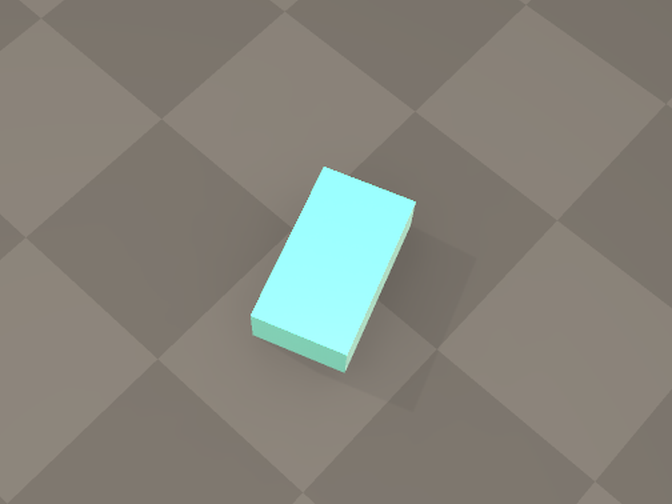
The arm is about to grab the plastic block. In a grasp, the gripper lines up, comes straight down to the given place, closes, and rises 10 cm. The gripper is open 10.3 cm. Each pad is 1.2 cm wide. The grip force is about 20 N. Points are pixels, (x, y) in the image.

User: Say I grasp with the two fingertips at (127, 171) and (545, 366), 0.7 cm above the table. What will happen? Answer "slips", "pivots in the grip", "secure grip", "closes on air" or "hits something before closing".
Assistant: secure grip
